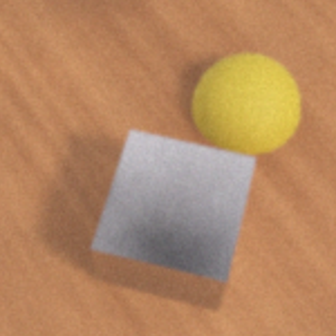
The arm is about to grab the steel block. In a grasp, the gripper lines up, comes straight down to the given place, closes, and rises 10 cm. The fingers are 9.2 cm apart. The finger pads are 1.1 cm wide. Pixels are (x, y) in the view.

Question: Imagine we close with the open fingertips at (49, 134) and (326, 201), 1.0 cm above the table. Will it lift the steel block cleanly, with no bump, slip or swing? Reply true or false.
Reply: true
